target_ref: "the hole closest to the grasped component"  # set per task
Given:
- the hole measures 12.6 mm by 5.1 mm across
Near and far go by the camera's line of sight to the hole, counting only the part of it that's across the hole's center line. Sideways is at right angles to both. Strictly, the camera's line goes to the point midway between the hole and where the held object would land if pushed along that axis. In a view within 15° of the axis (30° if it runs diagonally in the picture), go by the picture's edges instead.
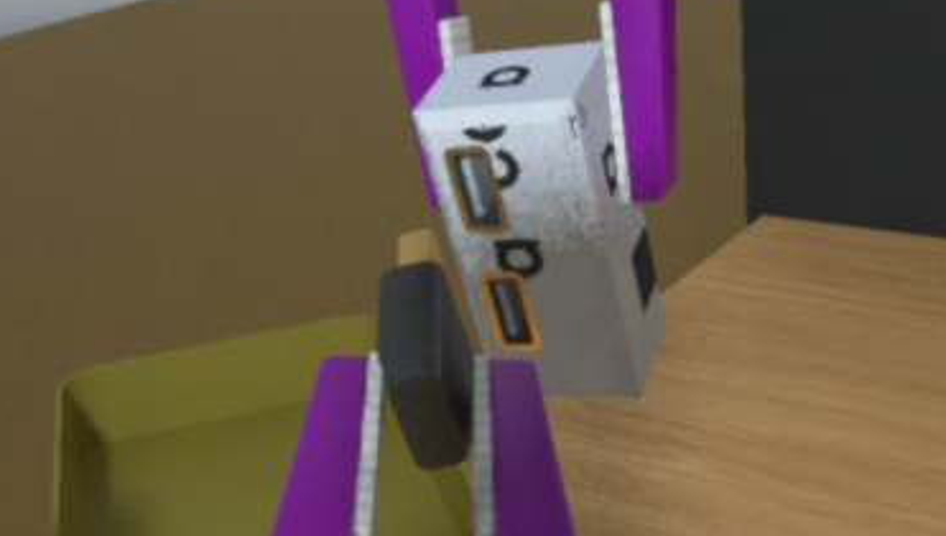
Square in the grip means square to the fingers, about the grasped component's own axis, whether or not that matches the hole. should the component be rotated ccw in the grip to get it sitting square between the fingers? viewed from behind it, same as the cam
no
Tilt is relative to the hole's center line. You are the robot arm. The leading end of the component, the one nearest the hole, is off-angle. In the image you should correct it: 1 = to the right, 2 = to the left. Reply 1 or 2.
1
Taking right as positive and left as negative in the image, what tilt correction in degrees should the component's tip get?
18°
